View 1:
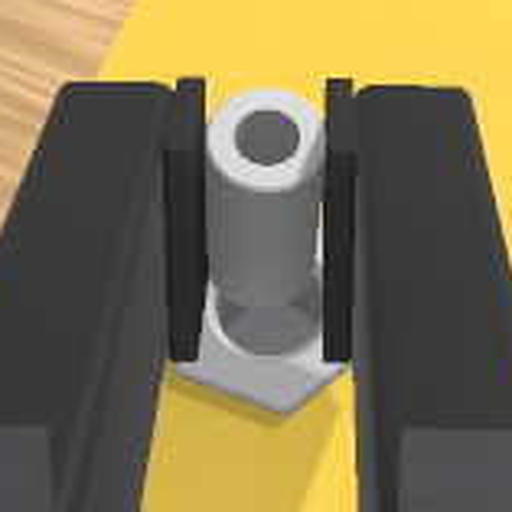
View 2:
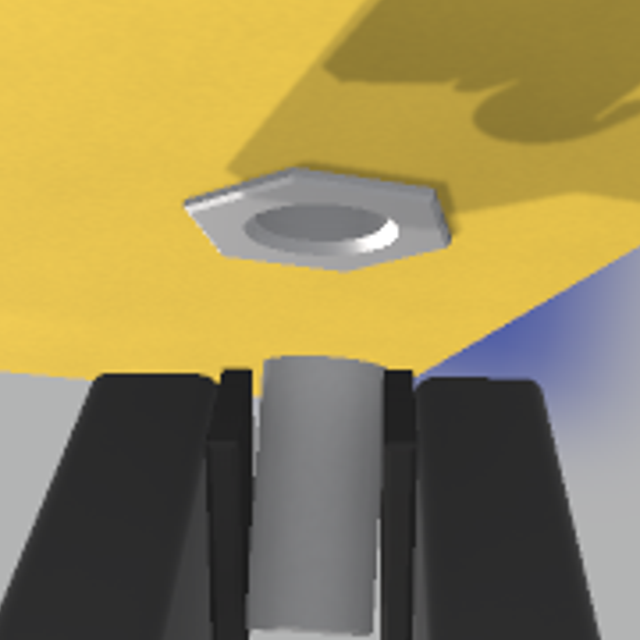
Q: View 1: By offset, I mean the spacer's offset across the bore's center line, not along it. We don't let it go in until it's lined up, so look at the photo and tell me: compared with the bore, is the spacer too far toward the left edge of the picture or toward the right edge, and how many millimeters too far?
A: Toward the left edge, 0.6 mm

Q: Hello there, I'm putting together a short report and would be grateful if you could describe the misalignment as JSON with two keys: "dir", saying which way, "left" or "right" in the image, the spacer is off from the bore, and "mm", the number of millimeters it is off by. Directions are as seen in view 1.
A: {"dir": "left", "mm": 0.6}

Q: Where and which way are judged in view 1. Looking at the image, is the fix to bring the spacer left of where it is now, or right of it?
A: The fix is to bring it right.

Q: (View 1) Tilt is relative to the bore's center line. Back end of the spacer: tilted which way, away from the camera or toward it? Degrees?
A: Away from the camera, 4.6°

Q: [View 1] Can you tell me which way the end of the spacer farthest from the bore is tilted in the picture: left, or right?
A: Right
